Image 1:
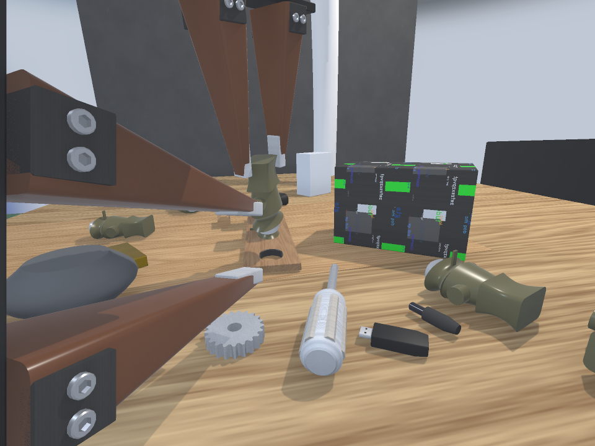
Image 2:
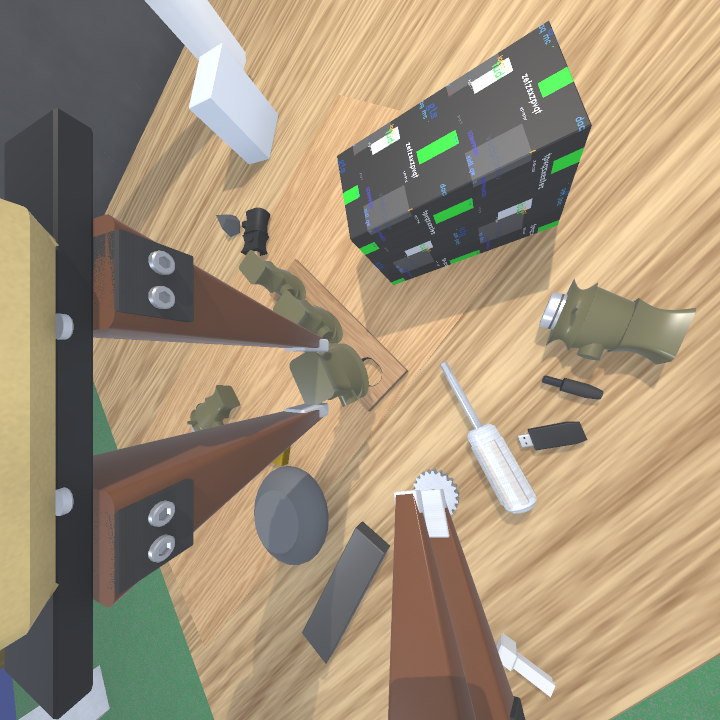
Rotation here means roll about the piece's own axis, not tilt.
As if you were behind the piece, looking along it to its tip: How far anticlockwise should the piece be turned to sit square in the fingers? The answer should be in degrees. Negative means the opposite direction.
-26

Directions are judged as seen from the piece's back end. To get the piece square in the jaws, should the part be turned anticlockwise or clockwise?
clockwise

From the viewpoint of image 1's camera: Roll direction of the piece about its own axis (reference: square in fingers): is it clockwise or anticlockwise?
anticlockwise
